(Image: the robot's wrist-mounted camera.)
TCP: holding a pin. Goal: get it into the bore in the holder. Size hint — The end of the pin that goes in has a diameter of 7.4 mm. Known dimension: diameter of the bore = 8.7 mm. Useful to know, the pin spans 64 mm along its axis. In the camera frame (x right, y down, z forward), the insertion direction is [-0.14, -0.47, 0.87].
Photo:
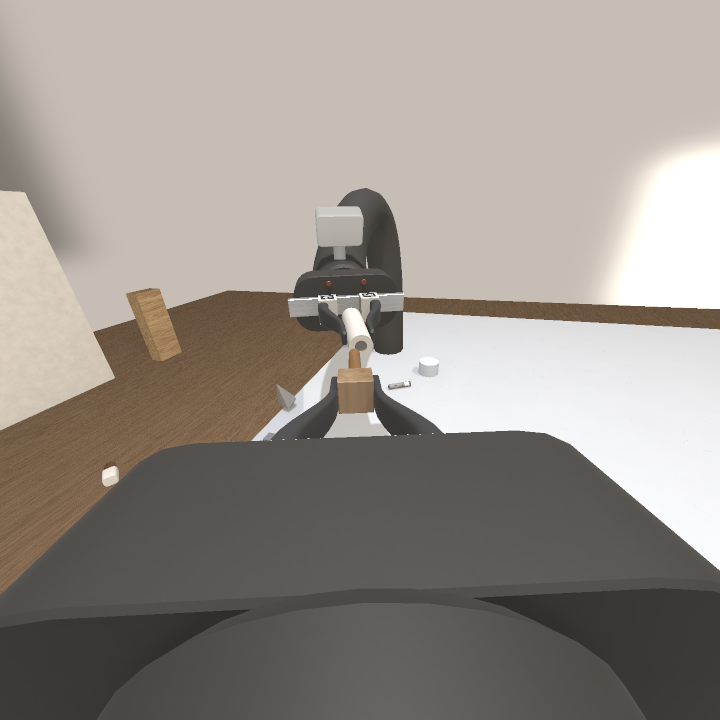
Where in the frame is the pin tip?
[354, 353]
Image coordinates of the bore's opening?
[361, 346]
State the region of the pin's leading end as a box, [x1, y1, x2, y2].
[348, 348, 359, 358]
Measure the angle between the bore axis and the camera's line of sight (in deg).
27°
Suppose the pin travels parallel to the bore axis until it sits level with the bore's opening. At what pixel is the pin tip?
[352, 347]
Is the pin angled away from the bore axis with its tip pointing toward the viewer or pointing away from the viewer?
Away
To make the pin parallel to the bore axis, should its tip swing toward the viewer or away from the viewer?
Toward
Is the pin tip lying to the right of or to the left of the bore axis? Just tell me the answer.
Left
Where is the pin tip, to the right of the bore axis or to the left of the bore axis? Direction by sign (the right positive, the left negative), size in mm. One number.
-5.9
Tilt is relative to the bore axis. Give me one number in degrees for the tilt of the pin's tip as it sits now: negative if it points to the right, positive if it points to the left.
-4°
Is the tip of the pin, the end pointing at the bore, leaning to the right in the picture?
Yes
